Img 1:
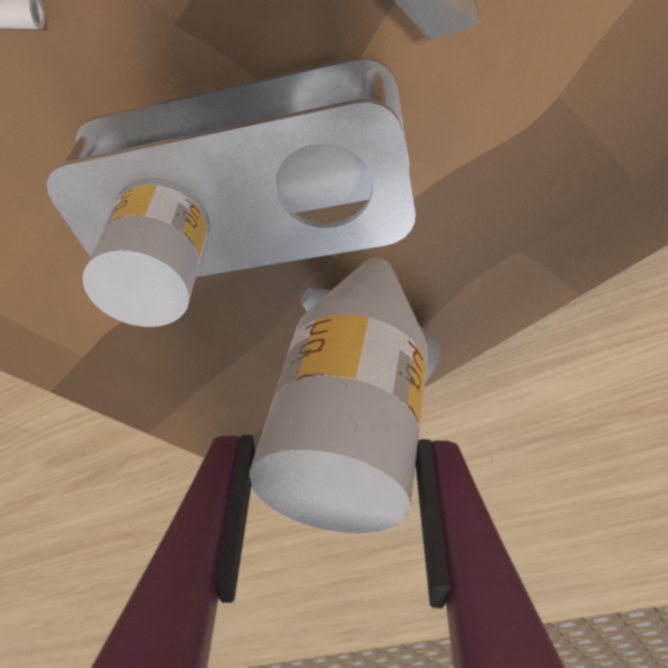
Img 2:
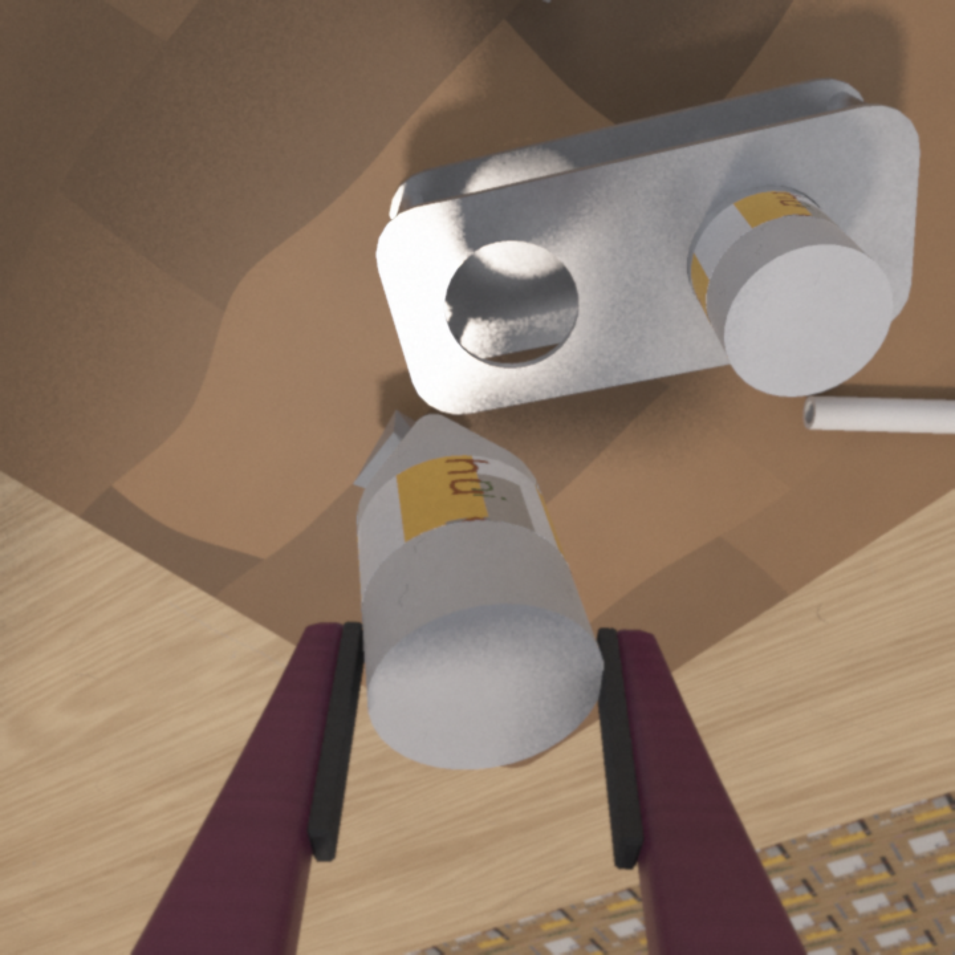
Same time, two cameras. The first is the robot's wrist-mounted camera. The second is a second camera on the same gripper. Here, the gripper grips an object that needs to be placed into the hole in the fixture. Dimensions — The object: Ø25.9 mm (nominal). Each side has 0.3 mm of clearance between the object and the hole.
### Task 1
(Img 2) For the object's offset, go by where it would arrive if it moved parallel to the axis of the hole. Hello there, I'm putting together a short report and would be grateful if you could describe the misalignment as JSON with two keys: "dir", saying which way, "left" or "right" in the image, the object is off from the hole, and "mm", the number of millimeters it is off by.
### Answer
{"dir": "left", "mm": 12.9}

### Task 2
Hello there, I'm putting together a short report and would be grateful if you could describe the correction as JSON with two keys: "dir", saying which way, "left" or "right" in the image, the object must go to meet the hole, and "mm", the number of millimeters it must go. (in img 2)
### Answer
{"dir": "right", "mm": 12.9}

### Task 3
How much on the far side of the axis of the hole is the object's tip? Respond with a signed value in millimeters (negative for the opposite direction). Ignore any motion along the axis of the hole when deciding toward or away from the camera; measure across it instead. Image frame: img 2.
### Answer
5.3

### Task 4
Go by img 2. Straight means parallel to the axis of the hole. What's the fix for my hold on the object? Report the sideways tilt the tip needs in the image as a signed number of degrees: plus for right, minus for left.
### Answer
10°

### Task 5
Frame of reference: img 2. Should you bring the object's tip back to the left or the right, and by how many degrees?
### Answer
The right, 10°
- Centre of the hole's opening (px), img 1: [324, 188]
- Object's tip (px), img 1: [377, 269]
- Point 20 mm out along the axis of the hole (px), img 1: [321, 233]
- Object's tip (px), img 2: [432, 431]
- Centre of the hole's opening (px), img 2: [511, 308]
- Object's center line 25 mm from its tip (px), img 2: [452, 525]
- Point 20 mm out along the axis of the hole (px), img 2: [512, 353]
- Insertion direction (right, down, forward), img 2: [0.02, -0.57, 0.82]
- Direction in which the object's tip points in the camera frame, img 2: [-0.15, -0.56, 0.81]
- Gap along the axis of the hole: 38.6 mm
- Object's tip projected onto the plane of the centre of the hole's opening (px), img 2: [444, 330]
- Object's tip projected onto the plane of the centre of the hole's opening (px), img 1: [373, 172]

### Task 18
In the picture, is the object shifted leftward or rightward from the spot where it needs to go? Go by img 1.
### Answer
It's shifted rightward.

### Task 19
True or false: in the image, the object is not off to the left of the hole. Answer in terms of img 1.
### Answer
True
